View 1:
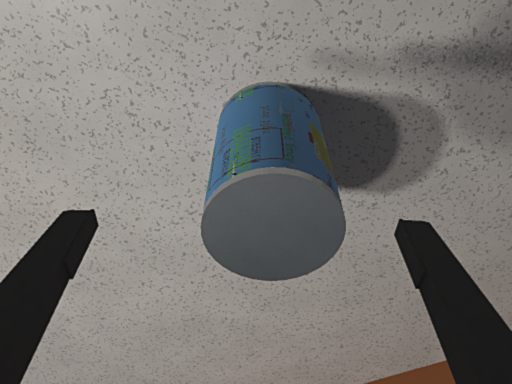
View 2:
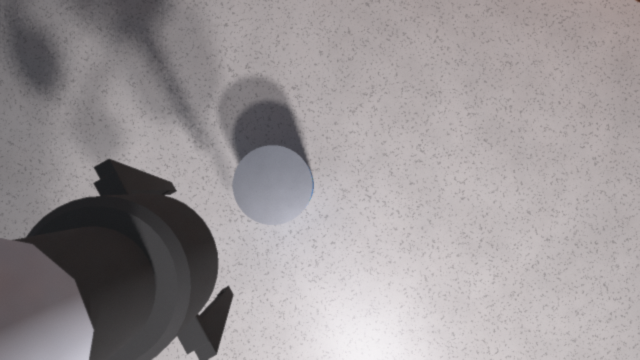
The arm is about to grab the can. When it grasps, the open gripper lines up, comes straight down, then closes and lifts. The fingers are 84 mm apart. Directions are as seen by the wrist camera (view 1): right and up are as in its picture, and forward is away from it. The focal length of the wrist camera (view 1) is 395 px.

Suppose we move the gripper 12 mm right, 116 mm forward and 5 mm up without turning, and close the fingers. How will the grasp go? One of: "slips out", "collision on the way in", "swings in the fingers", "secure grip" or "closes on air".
secure grip
